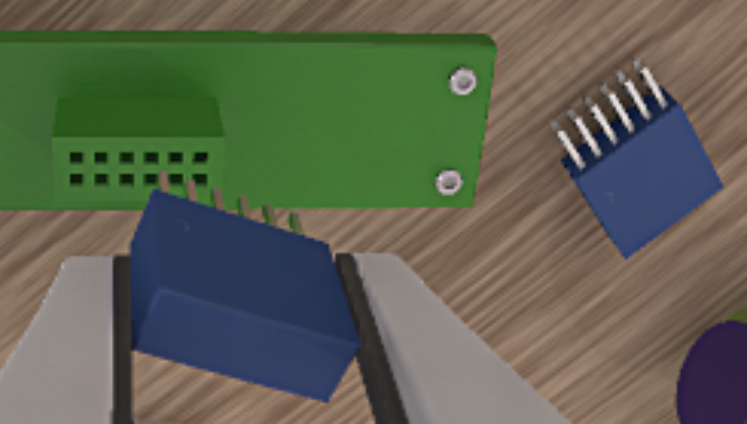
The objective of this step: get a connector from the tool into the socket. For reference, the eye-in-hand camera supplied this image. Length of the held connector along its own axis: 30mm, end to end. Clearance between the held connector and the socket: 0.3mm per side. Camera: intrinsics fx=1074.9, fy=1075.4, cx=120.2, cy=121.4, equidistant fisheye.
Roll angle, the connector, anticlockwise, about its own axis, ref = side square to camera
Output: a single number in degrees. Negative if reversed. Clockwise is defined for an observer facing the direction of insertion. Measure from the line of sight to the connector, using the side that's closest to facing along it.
-31

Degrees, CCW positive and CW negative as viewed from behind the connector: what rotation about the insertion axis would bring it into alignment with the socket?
20°

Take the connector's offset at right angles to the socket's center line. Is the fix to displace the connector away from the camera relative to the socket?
Yes

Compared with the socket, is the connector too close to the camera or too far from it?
Too close

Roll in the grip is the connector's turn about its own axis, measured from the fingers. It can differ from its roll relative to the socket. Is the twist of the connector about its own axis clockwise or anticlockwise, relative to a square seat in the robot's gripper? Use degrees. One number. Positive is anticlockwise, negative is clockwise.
-20

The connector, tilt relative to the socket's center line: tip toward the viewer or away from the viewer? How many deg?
0°

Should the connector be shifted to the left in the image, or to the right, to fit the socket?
It should be shifted to the left.

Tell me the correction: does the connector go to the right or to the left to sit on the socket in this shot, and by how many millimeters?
To the left, 10.6 millimeters

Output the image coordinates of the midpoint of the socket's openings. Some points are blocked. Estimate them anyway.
[138, 169]

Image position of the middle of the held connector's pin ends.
[223, 207]

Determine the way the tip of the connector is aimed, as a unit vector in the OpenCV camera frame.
[0.00, -0.41, 0.91]

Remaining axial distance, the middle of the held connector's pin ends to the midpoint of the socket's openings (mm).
19.4 mm

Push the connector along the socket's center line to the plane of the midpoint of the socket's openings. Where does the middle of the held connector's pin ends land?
[211, 140]

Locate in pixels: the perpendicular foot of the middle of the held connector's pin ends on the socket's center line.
[140, 239]
